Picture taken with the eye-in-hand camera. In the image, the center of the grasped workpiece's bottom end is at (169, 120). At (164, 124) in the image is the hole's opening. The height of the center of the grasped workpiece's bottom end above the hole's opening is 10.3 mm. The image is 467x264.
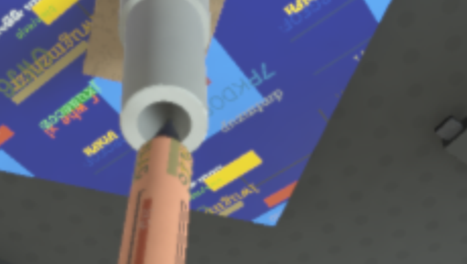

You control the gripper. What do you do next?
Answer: Tilt the grasped workpiece's back end 4° right and 4° away from the camera, pivoting on its leading end. Move the grasped workpiece 1 mm left and 9 mm away from the camera. Then guide it straight in.
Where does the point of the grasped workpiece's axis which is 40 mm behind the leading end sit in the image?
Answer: (155, 235)
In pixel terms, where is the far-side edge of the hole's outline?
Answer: (164, 147)
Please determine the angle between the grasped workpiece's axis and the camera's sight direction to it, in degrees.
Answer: 33°
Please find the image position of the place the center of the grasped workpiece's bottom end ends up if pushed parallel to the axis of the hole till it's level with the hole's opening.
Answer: (169, 93)
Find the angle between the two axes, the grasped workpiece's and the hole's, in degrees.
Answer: 6°
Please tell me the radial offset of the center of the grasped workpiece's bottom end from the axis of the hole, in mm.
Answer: 9 mm
